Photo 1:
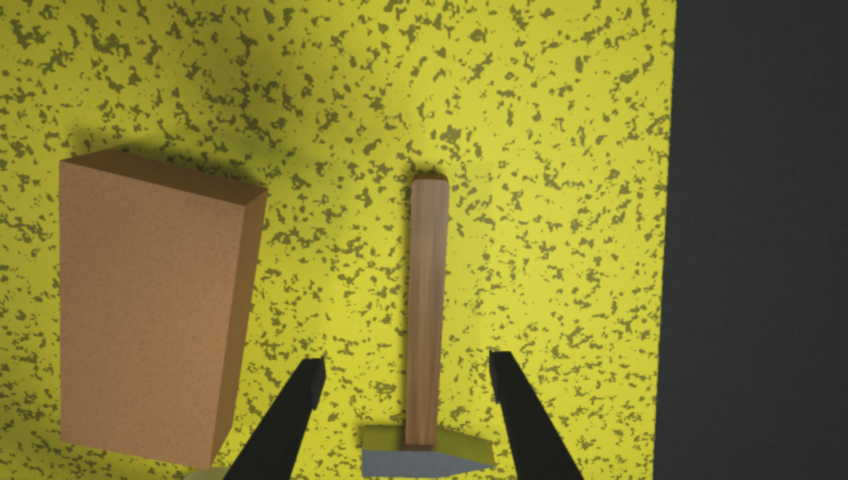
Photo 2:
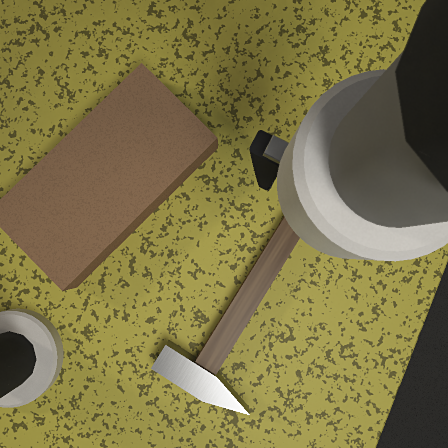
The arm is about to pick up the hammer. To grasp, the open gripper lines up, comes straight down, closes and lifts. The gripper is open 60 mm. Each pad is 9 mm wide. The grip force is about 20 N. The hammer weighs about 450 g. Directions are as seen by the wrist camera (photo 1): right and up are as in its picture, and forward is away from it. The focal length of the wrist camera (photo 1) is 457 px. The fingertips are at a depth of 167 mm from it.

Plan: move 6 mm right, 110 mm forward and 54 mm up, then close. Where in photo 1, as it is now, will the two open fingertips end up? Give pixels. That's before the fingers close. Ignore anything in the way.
[374, 228] and [473, 224]

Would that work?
No.
